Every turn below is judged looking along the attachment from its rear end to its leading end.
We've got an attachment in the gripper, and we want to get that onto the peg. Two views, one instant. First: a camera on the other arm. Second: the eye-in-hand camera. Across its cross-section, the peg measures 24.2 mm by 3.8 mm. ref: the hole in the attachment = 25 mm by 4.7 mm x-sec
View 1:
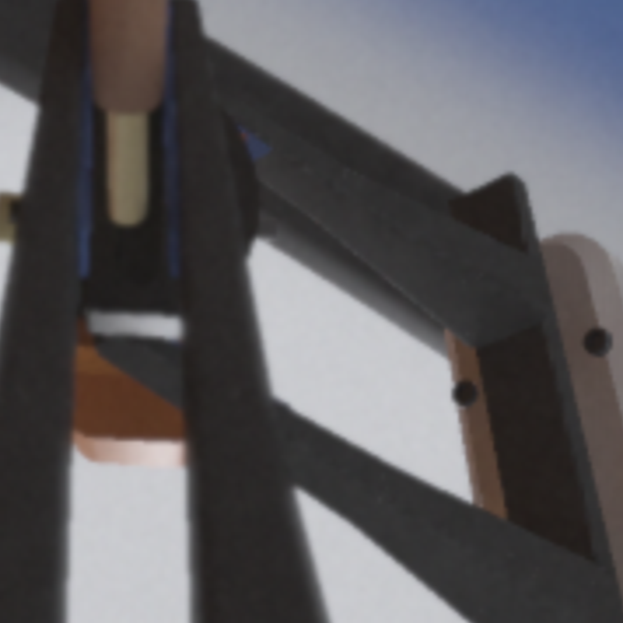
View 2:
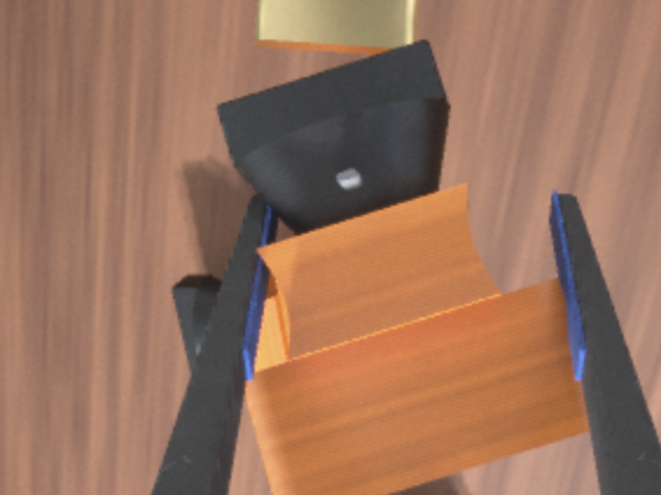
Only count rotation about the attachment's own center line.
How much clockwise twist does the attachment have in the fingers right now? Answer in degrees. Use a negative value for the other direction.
-4

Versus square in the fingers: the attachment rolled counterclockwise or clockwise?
counterclockwise

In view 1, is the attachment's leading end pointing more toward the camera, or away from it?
toward
